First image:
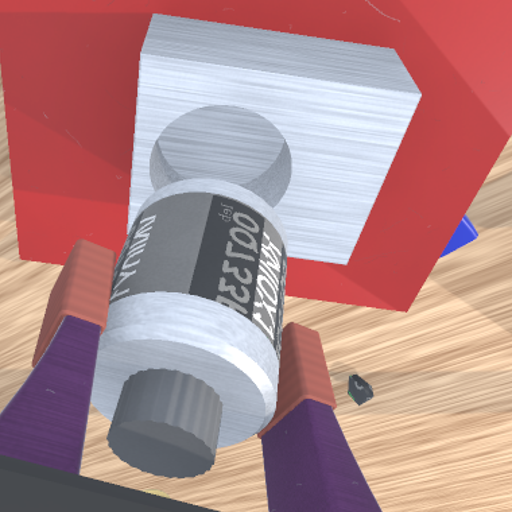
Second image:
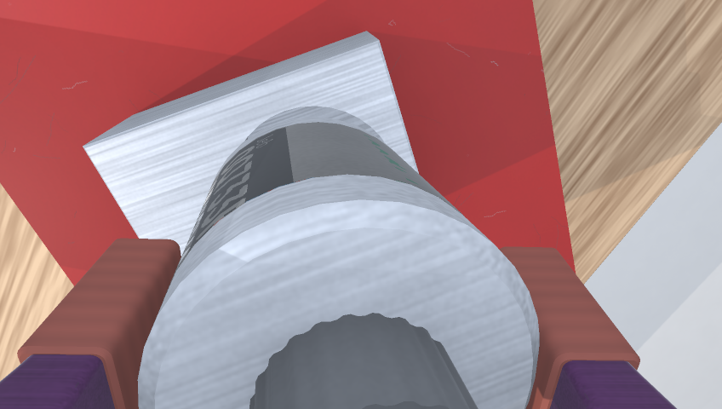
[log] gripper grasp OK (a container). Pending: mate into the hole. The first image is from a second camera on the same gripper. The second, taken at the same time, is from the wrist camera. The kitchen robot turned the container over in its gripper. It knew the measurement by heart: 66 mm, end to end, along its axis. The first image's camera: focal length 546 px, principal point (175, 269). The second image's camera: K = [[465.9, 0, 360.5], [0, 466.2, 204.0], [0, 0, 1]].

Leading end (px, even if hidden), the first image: (209, 239)
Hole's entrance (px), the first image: (219, 172)
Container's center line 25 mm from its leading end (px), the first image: (195, 302)
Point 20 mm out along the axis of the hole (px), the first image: (218, 208)
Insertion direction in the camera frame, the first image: [0.07, -0.67, 0.74]
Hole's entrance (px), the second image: (315, 188)
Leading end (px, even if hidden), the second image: (314, 219)
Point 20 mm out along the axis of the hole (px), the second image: (314, 220)
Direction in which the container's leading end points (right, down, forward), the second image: [-0.18, -0.33, 0.93]
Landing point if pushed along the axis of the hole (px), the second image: (315, 172)
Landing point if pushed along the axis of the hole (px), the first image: (212, 183)
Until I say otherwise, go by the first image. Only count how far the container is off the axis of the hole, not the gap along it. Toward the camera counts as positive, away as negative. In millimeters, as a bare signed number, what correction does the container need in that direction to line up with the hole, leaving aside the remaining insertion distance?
4.2
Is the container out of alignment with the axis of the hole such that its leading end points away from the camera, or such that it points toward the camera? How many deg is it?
1° toward
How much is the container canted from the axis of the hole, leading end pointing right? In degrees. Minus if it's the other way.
7
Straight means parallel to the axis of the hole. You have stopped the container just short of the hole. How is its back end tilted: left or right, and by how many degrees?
Left, 7°
